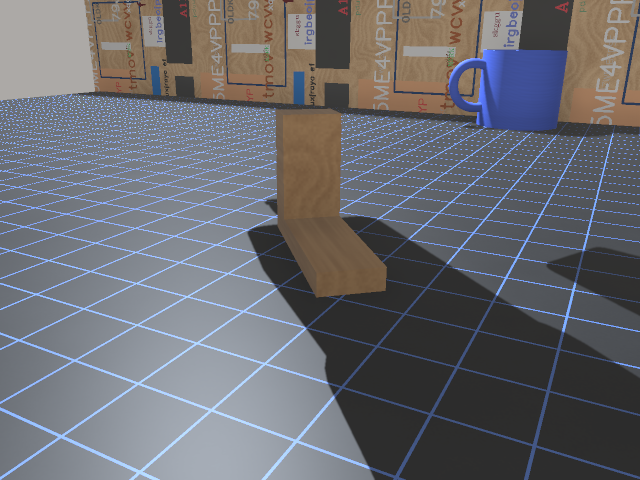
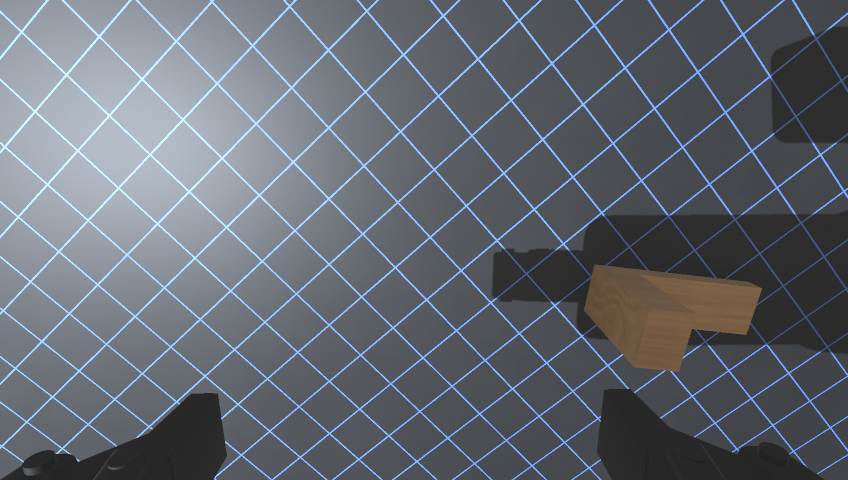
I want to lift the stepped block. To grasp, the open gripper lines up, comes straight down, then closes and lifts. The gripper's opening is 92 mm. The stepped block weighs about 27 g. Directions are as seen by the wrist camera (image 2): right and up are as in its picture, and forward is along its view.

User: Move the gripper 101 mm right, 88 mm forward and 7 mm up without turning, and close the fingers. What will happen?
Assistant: It's held firmly, and lifts cleanly.

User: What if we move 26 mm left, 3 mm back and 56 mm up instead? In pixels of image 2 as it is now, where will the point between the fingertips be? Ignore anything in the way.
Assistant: [303, 191]

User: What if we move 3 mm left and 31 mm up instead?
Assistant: [400, 297]

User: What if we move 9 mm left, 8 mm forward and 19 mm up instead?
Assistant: [377, 337]
